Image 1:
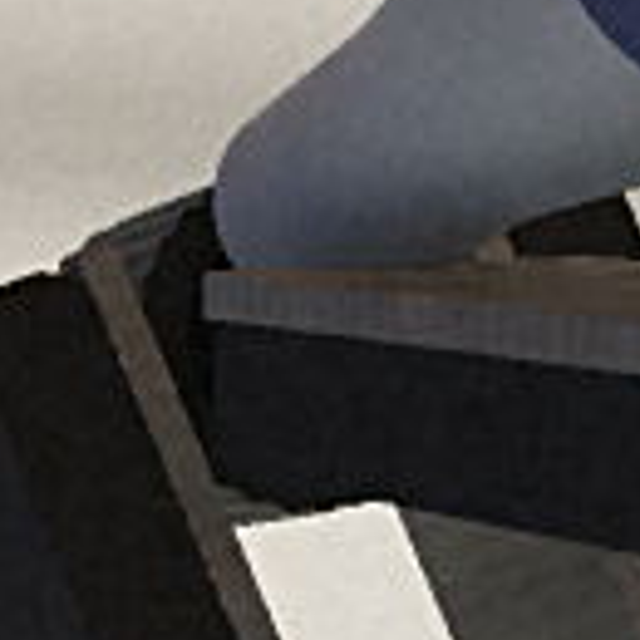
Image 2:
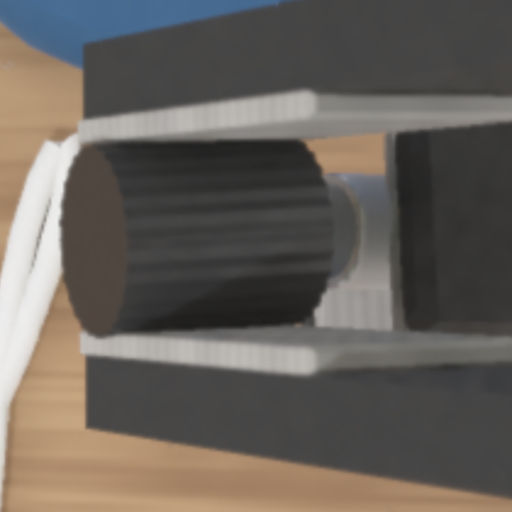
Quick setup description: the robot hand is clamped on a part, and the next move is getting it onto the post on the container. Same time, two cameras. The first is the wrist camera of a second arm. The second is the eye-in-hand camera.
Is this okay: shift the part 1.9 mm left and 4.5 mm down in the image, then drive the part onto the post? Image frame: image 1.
Not yet. That move goes the wrong way. Swing the part's tail end 8 deg down in the image, pivoting on its leading end. Shift the part 1.9 mm left and 4.5 mm up in the image. Then guide it straight on.
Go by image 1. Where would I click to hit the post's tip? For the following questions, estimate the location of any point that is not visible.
(320, 210)
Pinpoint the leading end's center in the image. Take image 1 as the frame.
(303, 337)
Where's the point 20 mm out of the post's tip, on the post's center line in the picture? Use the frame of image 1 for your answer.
(183, 310)
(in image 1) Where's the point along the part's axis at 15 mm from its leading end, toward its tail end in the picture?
(204, 365)
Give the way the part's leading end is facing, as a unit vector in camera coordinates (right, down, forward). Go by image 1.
[0.22, -0.09, -0.97]
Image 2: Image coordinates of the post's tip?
(328, 231)
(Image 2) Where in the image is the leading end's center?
(289, 230)
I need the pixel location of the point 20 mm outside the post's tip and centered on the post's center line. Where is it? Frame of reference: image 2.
(149, 228)
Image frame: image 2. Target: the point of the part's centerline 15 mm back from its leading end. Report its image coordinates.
(141, 239)
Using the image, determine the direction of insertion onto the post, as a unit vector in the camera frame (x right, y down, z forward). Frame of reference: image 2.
[0.94, -0.02, 0.35]
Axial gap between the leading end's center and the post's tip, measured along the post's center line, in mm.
7.6 mm
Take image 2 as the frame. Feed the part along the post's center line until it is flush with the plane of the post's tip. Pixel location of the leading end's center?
(357, 231)
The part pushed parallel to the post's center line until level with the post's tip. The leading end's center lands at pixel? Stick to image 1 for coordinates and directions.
(360, 300)
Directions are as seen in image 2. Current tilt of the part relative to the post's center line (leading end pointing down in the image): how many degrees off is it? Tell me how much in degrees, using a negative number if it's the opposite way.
-4
